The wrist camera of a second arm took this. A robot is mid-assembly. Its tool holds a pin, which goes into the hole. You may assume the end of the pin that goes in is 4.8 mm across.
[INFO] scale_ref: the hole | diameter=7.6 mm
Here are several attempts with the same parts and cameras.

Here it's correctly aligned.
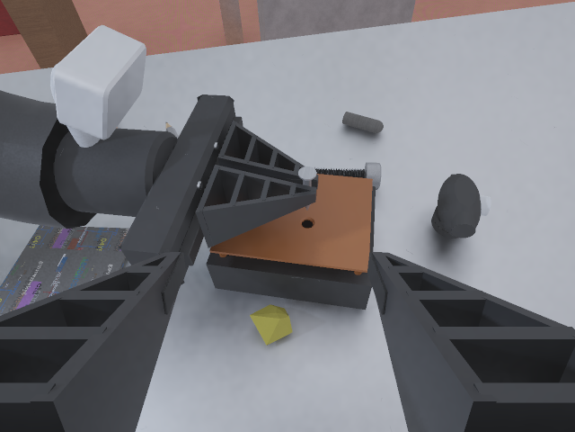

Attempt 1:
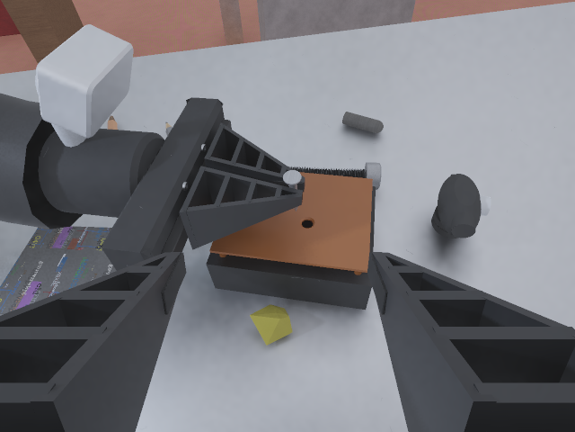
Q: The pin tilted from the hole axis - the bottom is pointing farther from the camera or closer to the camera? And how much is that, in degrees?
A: 4° farther
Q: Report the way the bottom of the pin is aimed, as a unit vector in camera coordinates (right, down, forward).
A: [0.09, 0.58, 0.81]

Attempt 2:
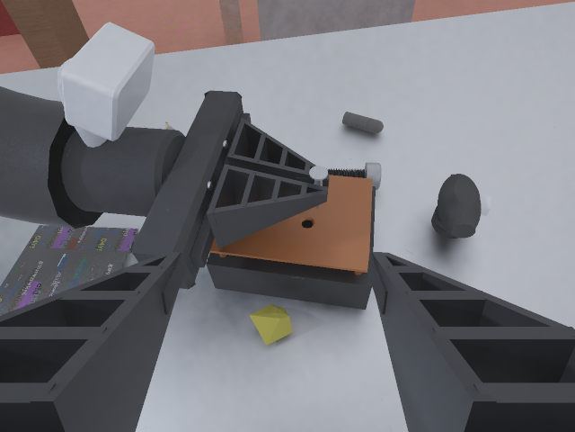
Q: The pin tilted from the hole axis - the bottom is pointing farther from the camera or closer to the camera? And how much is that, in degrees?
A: 2° farther
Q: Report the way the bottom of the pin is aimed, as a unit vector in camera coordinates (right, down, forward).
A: [0.05, 0.61, 0.79]

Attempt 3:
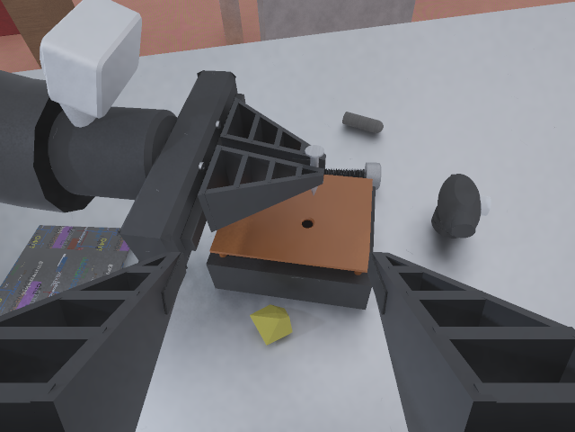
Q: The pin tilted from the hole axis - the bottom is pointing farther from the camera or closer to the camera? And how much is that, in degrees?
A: 5° closer
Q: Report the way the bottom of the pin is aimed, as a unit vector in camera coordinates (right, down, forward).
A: [0.03, 0.71, 0.70]

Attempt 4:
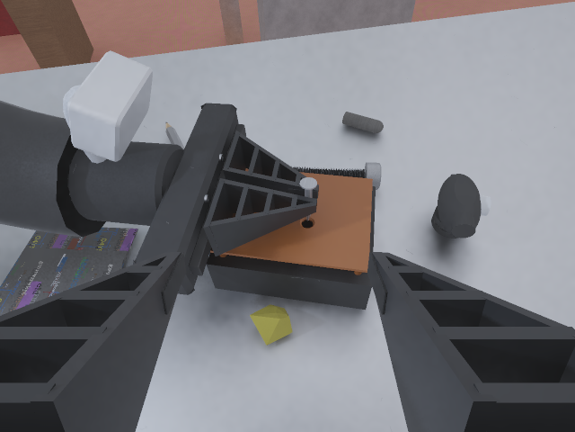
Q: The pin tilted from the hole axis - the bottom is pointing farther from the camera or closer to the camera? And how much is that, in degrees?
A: 5° closer
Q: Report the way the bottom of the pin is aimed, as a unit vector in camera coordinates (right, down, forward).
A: [0.03, 0.70, 0.71]

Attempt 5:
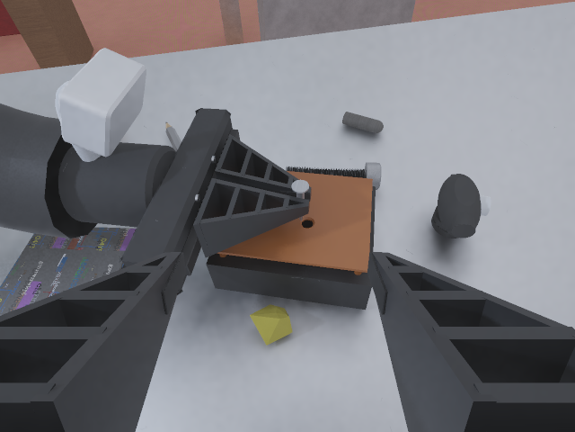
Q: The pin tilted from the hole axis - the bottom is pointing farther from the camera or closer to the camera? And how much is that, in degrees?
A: 0°
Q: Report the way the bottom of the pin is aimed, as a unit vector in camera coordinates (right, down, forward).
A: [0.04, 0.64, 0.77]
